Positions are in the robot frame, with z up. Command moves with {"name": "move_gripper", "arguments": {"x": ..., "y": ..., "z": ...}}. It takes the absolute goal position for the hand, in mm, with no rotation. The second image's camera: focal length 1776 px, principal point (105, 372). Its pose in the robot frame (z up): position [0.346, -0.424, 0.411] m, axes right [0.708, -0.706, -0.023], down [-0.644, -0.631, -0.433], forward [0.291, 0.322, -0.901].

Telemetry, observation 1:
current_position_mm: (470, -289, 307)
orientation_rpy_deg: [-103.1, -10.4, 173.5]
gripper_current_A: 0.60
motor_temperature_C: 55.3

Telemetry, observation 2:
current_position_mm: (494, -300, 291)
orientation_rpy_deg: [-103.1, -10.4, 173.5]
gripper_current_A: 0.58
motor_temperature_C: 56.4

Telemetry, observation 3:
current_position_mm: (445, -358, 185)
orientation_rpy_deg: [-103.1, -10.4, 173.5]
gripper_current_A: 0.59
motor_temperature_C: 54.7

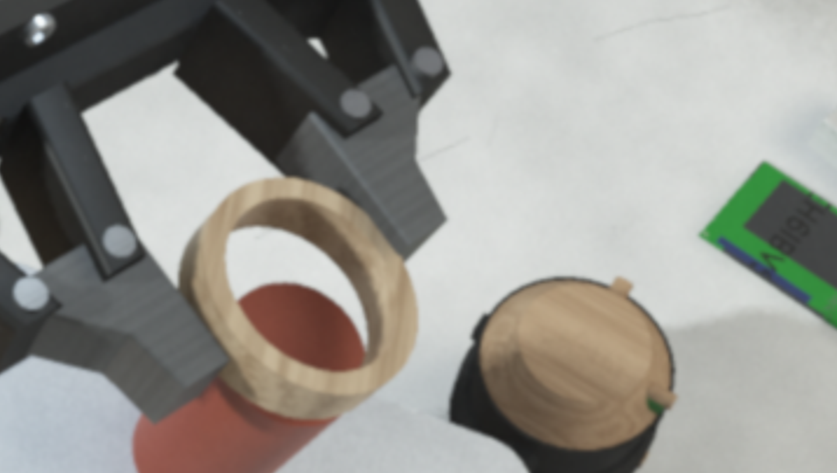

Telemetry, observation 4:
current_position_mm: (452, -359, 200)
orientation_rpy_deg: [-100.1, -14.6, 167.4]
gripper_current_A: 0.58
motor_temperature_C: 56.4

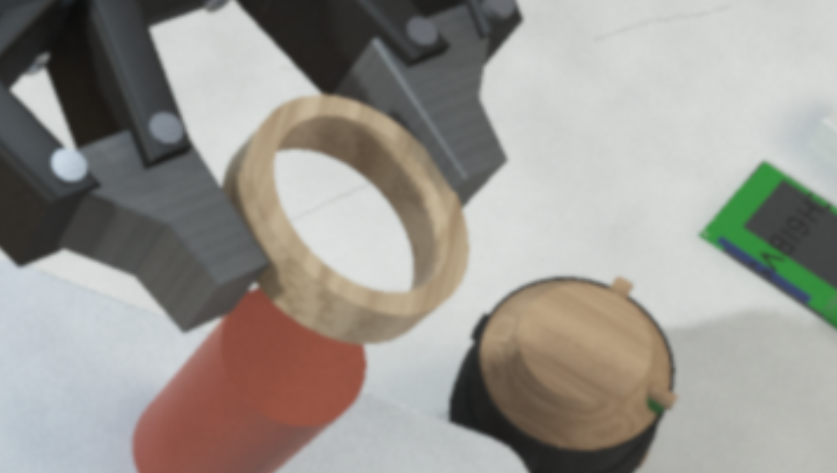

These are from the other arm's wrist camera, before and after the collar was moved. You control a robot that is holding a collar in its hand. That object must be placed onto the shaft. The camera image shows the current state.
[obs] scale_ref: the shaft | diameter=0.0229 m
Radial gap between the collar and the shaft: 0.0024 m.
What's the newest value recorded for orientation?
[-100.1, -14.6, 167.4]
